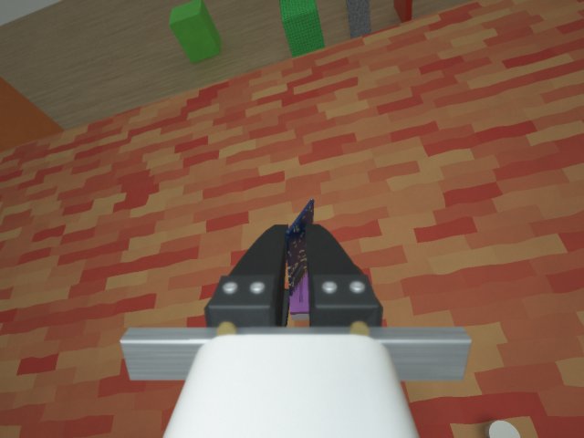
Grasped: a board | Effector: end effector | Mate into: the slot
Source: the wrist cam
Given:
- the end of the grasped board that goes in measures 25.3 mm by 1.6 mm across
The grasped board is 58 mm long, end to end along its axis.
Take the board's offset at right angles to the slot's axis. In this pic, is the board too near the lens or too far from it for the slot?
Too near
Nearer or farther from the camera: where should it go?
farther
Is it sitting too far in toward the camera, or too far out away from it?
Too far in toward the camera
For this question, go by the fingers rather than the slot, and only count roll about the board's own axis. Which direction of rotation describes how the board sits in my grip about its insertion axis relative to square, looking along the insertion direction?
Clockwise
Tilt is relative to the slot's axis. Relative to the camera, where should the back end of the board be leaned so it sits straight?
Toward the camera
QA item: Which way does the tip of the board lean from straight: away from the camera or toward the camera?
The tip leans 12.1° toward the camera.
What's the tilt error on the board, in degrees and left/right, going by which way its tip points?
2.3° left
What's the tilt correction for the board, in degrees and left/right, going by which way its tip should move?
2.3° right
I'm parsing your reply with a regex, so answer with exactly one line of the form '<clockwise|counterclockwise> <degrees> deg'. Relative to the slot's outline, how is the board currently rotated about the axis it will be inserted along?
clockwise 29.8 deg
